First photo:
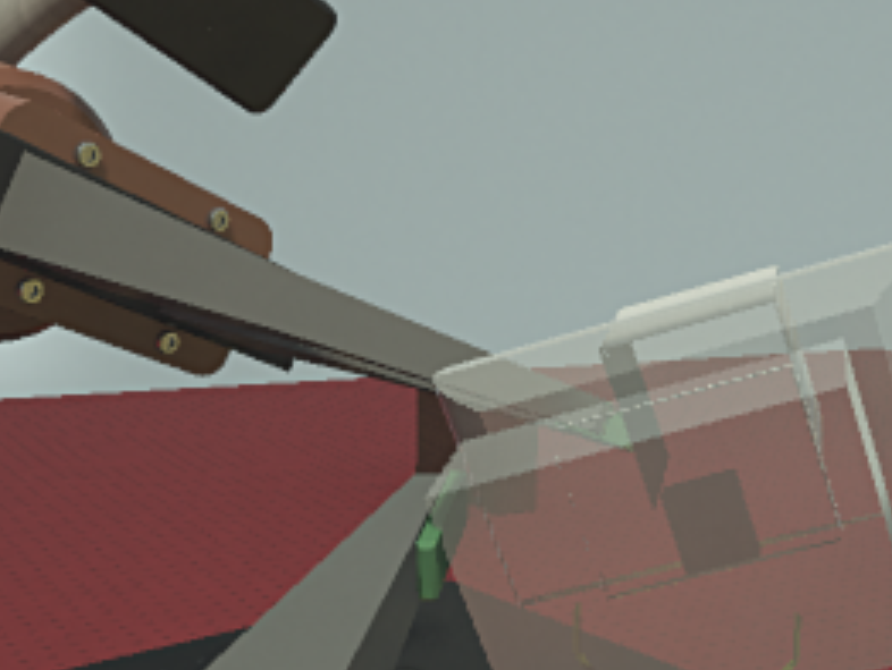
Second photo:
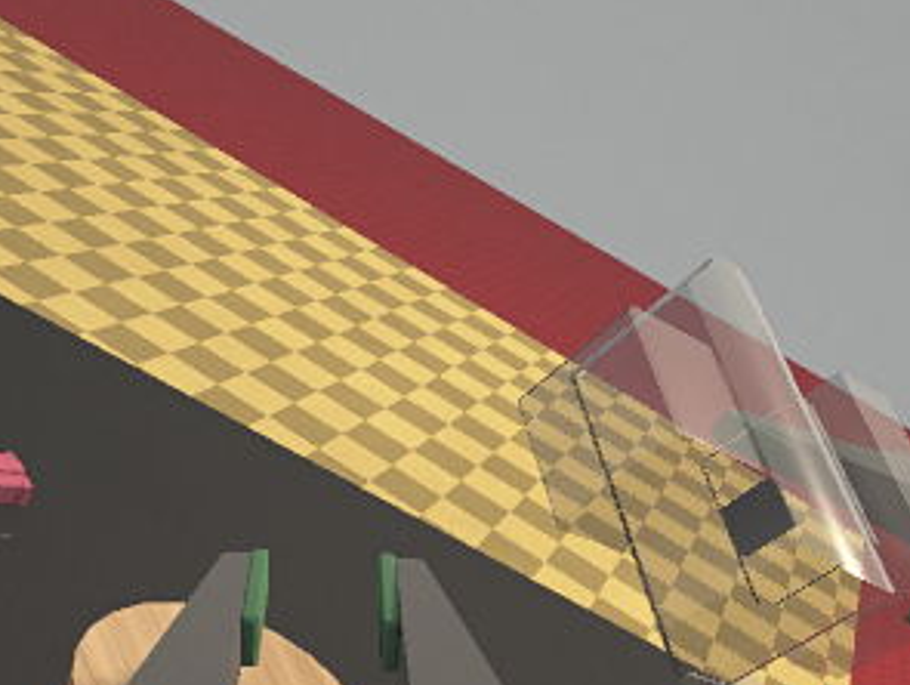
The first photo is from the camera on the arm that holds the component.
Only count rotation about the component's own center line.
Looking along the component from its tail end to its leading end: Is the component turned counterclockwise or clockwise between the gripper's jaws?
Counterclockwise
